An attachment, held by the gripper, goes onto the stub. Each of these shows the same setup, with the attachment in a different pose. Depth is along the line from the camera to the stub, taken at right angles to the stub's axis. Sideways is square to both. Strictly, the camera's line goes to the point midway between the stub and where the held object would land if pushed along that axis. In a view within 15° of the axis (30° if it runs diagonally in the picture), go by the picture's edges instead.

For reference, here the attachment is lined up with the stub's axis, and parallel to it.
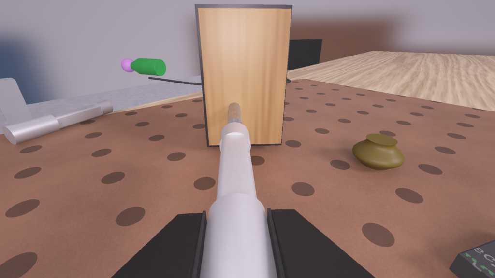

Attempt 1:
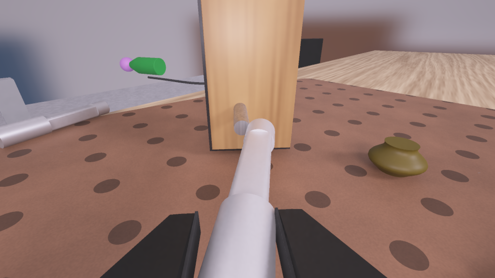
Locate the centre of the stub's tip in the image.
(242, 128)
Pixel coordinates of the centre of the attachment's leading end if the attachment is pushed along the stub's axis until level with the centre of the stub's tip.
(260, 130)

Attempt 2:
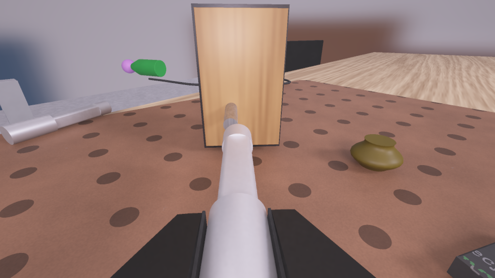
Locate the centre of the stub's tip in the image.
(230, 125)
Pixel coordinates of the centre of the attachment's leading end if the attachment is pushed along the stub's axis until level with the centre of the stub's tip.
(237, 127)

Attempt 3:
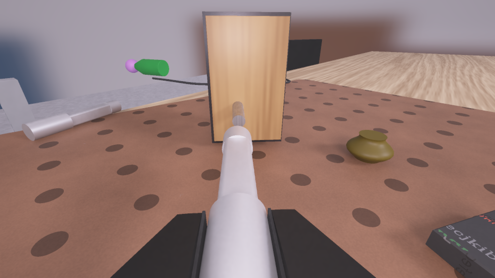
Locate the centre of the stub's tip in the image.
(238, 121)
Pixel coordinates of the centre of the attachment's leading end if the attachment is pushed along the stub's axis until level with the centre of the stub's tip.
(236, 120)

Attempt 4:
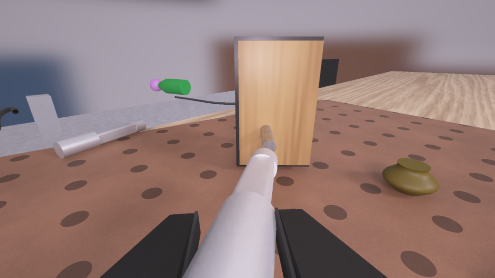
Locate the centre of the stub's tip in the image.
(269, 147)
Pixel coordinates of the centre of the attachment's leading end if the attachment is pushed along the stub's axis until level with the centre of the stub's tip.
(262, 148)

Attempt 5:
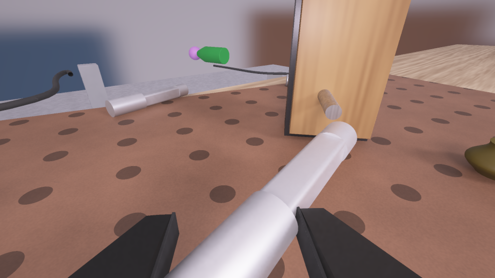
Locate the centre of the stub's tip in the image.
(333, 112)
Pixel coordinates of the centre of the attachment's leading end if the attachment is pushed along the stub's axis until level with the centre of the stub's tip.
(332, 119)

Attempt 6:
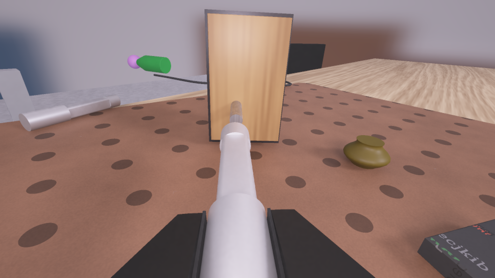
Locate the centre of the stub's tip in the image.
(236, 120)
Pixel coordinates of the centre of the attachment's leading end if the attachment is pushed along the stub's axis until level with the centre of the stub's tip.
(235, 117)
